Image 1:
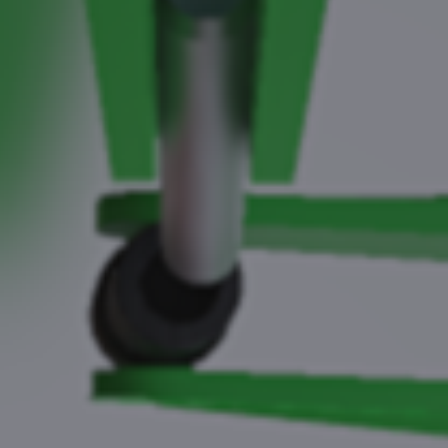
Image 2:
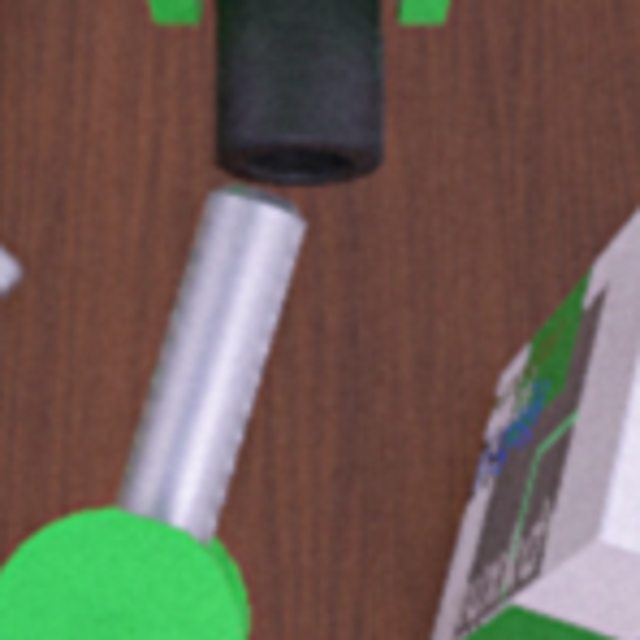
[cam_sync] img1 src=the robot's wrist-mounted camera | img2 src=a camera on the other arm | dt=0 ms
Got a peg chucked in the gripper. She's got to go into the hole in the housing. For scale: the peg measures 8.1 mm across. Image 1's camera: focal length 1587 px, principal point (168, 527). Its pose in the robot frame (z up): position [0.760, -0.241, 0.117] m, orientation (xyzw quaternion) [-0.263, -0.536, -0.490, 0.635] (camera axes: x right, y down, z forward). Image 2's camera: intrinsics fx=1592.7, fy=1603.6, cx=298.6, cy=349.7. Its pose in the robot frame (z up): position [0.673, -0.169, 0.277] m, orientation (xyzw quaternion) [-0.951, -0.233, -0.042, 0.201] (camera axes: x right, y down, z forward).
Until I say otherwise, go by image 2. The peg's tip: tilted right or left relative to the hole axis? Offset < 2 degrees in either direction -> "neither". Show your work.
Tip at (260, 196)
20 mm back along its center line: (188, 436)
If it were straight, that would be at (259, 445)
The difference has a component of 71.9 px left
At about 12.65 px/mm, that's 71.9 / 12.65 = 5.7 mm
Its tail end leans asin(5.7 / 20) = 17° that way, so its tip points right
Final answer: Right

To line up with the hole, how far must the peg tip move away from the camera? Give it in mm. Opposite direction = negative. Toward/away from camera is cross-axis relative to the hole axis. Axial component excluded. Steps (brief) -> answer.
Tip at (260, 196), hole at (299, 165)
Gap along the axis ≈ 3.1 mm
Pushed straight in, it lands at (260, 158)
Its miss has a component of 6.7 px towards the camera
Scale that way ≈ 3.54 px/mm
Offset = 6.7 / 3.54 = 1.9 mm
Final answer: 1.9

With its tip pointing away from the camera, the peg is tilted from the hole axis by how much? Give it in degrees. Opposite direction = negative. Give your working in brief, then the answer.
If it were straight, the peg would be seen about 75° from end-on
It's seen about 81° from end-on
Its tail end leans 81 - 75 = 6° away from the camera, so its tip points towards the camera
Final answer: -6

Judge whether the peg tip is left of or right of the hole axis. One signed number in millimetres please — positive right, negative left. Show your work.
Tip at (260, 196), hole at (299, 165)
Gap along the axis ≈ 3.1 mm
Pushed straight in, it lands at (260, 158)
Its miss has a component of 38.2 px left
Scale that way ≈ 12.27 px/mm
Offset = 38.2 / 12.27 = 3.1 mm
Final answer: -3.1

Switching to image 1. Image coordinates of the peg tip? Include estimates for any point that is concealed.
(201, 251)

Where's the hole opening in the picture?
(179, 283)

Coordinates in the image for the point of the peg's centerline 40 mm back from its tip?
(204, 47)

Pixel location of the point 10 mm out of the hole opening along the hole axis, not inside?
(188, 272)

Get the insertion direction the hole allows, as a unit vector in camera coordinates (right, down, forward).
[-0.08, -0.04, 1.00]

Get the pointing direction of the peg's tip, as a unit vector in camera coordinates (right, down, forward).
[0.01, 0.25, 0.97]

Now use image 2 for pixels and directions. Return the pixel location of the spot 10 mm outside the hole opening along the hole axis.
(299, 285)

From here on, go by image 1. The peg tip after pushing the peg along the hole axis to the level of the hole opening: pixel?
(198, 255)
